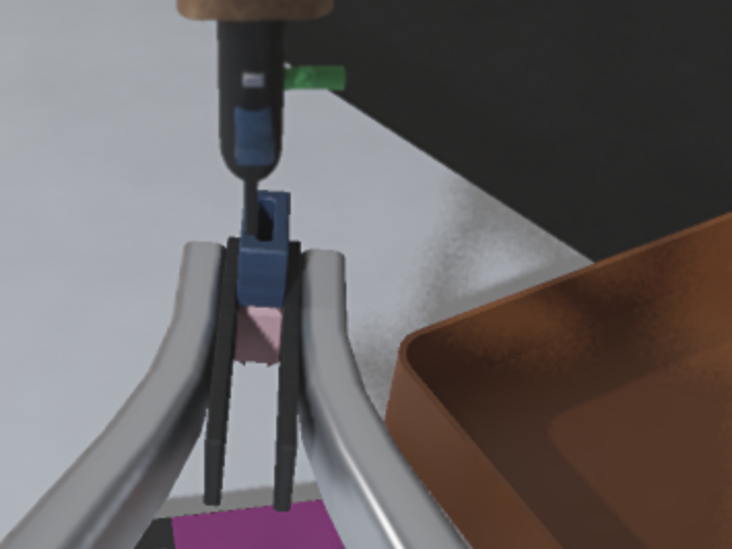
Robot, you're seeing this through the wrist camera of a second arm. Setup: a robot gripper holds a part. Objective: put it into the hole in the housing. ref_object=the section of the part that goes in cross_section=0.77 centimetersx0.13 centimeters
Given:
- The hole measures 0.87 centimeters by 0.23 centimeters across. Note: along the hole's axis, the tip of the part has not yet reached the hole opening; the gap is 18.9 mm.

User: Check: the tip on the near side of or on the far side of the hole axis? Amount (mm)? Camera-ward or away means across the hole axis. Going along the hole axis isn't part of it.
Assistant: 20.9 mm to the near side
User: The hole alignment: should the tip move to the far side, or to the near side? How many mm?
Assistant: 20.9 mm to the far side
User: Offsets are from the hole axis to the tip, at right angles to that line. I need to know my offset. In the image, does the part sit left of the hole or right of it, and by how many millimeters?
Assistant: Left of it, 1.9 mm
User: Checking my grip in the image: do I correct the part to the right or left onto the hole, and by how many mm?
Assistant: Right, 1.9 mm
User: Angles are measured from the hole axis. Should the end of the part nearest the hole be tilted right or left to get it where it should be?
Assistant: left
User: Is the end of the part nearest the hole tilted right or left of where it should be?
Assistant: right
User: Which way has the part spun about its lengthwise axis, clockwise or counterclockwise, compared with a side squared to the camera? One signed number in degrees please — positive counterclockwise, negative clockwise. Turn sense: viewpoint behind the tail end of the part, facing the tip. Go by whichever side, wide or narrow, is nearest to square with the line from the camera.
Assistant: 2.0
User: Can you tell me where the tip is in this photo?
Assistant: (250,211)
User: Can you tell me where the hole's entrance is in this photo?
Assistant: (265,218)
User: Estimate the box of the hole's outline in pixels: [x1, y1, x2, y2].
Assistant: [256, 198, 275, 240]
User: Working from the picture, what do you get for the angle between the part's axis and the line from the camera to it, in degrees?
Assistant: 47.8
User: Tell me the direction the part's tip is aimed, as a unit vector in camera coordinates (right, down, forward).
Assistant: [0.02, 0.72, 0.69]
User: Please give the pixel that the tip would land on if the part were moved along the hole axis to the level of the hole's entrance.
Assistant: (244,331)
